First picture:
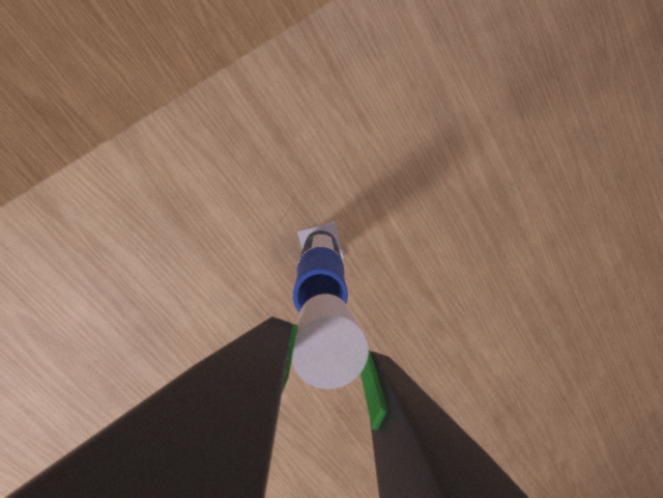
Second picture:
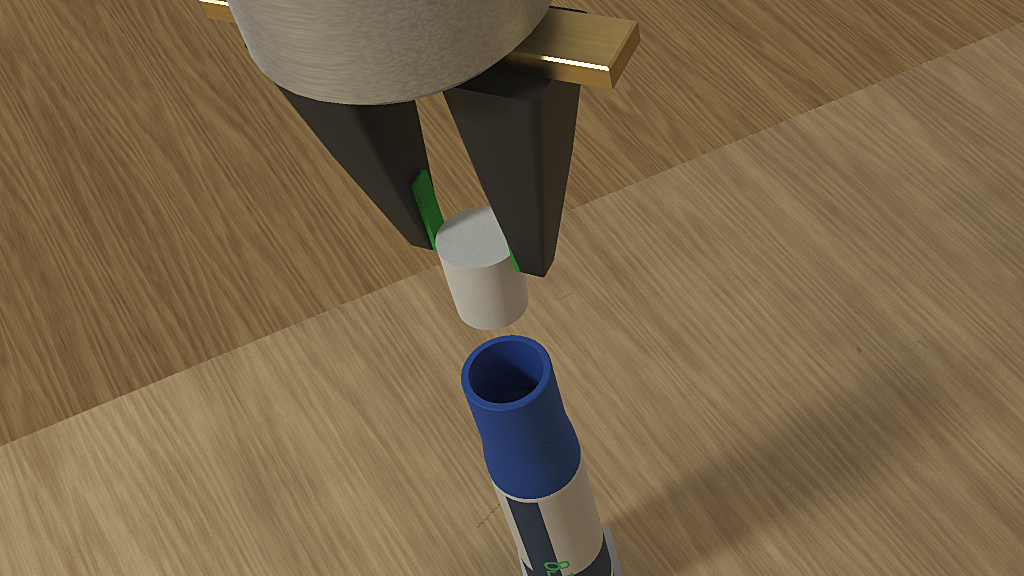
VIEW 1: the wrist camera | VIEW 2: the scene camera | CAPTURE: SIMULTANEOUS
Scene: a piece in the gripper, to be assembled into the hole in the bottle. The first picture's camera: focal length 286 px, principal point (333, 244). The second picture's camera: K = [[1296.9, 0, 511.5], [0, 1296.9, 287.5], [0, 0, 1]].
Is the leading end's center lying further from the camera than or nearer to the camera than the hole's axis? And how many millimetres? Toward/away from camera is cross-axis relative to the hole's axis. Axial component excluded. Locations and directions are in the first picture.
1.9 mm nearer

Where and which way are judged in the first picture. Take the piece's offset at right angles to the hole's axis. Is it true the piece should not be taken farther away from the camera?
No

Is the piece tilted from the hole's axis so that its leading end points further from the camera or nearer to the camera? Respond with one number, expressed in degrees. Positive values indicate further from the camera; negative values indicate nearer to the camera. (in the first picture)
3.2

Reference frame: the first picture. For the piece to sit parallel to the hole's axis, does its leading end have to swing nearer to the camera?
Yes

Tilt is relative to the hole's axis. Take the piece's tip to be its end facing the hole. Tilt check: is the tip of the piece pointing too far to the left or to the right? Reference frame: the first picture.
left

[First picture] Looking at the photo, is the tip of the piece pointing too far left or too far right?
It's pointing too far left.
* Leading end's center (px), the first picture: (324, 319)
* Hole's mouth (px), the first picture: (320, 296)
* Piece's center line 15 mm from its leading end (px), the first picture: (327, 336)
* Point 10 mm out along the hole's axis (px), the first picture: (320, 304)
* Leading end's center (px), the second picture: (492, 302)
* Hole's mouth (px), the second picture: (505, 371)
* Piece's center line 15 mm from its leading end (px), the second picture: (484, 264)
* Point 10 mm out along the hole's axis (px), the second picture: (499, 351)
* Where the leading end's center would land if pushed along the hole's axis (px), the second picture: (512, 365)
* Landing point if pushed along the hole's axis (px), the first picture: (324, 292)

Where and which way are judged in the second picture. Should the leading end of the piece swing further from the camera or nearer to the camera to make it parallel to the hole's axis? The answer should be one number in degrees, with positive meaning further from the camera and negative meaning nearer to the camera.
2.2

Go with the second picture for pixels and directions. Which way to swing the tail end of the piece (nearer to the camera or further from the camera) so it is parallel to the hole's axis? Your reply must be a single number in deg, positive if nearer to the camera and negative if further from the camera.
2.2

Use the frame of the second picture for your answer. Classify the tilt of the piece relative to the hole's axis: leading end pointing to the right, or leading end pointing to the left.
Left
